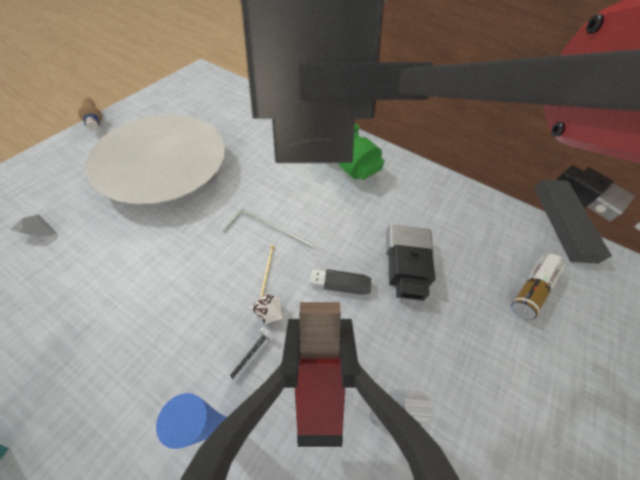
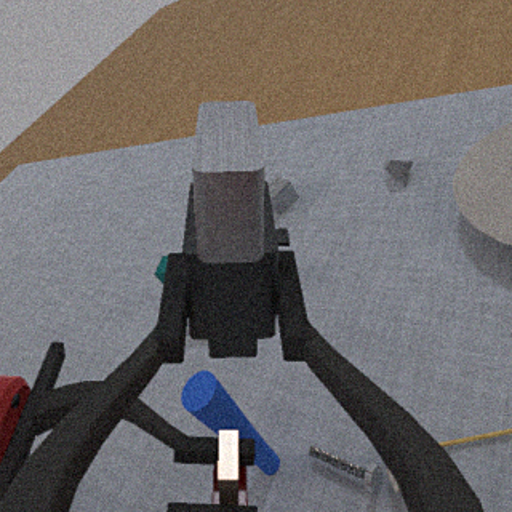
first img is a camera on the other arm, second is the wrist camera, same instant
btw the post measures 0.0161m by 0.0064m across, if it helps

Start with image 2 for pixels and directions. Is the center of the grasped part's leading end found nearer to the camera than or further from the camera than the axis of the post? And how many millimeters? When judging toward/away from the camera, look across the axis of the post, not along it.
2 mm further
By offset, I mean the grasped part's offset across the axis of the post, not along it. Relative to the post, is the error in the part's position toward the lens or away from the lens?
Away from the lens
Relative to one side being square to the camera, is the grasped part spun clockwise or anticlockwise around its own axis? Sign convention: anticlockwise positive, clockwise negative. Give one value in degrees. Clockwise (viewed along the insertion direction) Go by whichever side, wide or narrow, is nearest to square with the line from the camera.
0
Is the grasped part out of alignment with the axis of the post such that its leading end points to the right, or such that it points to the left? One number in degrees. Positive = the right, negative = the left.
0
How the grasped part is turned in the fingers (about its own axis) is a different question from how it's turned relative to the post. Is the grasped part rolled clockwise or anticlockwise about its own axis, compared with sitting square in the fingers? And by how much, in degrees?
0°
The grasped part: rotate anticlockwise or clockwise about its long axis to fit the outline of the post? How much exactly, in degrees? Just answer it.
1° clockwise
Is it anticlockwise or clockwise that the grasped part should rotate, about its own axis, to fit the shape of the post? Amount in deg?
1° clockwise
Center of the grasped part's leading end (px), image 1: (313, 158)
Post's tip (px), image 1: (320, 307)
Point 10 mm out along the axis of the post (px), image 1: (320, 287)
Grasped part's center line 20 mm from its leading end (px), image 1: (313, 86)
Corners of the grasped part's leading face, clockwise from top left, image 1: (279, 153), (348, 153), (353, 163), (274, 163)
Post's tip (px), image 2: (228, 453)
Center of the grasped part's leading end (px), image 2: (232, 325)
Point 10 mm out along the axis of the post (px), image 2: (227, 435)
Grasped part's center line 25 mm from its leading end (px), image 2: (230, 257)
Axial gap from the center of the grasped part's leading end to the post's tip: 58 mm
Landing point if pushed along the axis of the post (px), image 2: (235, 448)
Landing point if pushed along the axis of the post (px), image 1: (315, 303)
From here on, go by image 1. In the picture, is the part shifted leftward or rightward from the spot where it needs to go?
It's shifted leftward.
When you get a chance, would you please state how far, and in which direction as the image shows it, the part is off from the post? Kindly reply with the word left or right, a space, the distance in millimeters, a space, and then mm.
left 2 mm
